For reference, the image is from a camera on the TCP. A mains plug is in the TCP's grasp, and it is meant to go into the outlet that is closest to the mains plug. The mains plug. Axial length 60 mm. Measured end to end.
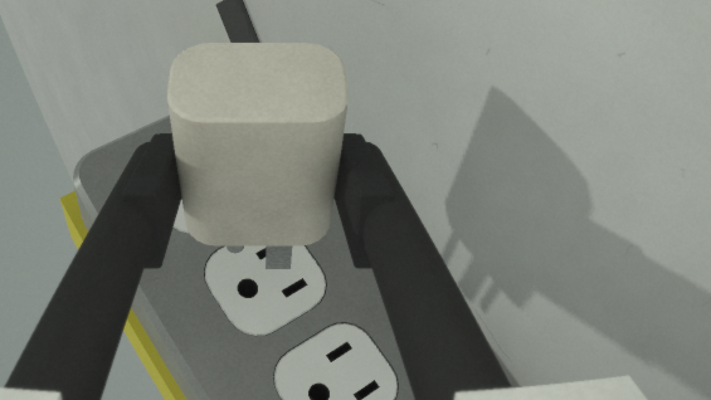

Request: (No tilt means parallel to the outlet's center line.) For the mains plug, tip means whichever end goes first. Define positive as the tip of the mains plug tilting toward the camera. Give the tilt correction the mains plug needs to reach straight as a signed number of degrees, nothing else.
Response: -6
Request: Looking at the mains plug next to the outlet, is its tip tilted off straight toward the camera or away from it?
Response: Its tip is tilted off toward the camera.
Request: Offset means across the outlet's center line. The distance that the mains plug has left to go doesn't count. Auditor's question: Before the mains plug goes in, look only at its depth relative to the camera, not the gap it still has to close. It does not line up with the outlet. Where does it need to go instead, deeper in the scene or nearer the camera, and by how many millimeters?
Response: Nearer the camera, 3.8 mm
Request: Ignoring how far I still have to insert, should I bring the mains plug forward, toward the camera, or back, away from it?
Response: I should bring it forward.
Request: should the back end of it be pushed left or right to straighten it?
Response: right
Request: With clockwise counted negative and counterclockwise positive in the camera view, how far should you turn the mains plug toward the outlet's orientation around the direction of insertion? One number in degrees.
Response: +34°
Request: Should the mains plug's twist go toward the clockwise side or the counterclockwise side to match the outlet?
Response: counterclockwise
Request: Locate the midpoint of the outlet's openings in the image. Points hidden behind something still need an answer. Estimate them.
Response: (266,278)
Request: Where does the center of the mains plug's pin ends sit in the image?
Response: (257,246)
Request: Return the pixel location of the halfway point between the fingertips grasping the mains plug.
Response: (257,164)
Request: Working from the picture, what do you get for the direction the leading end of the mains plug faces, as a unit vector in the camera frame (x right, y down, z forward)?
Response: [0.00, 0.63, 0.78]
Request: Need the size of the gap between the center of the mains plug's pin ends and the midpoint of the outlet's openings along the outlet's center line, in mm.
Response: 9.2 mm
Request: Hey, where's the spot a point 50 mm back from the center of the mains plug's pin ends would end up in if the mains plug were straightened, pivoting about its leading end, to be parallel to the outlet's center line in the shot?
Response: (290,143)
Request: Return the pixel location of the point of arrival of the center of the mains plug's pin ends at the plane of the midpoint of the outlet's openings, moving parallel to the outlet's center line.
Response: (253,259)
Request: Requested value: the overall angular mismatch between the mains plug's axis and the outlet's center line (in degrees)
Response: 11°
